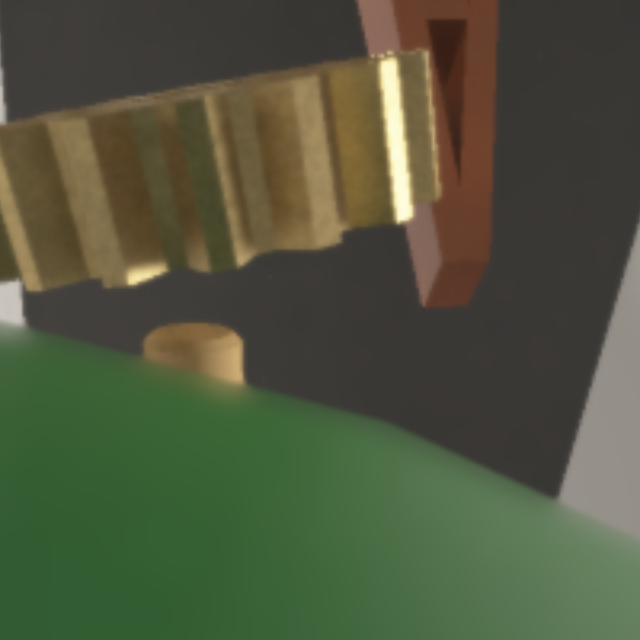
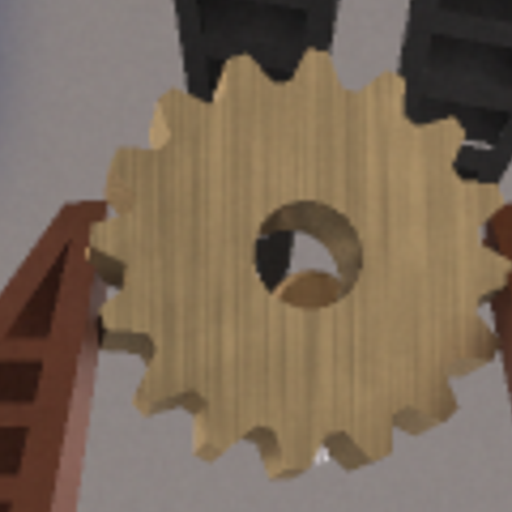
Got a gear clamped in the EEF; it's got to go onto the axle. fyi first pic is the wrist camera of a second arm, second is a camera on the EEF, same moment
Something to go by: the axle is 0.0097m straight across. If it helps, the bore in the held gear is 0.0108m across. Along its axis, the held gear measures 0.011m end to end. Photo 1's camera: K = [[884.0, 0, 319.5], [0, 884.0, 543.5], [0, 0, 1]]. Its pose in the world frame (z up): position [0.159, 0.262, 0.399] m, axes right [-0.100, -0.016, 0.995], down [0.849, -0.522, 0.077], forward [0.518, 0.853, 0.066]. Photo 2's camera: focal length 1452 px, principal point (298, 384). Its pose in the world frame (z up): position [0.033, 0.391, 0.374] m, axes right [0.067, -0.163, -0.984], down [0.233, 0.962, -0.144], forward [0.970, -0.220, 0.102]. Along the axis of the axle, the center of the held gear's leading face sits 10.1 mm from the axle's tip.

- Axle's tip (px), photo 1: (192, 332)
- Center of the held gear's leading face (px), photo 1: (215, 225)
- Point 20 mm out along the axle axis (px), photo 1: (181, 106)
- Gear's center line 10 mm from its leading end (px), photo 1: (190, 107)
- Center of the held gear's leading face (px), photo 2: (288, 280)
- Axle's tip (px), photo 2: (312, 310)
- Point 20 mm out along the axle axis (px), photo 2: (313, 273)
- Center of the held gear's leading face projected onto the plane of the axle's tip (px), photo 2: (289, 298)
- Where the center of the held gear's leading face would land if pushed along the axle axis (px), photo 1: (219, 334)
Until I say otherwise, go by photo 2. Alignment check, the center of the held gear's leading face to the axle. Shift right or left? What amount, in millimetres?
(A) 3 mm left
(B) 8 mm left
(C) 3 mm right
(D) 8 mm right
C
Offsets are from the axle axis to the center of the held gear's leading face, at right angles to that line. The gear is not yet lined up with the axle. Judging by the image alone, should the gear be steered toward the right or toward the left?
Toward the right
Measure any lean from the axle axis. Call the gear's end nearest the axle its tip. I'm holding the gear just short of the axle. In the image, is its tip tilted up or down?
Down
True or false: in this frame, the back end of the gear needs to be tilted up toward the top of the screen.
False
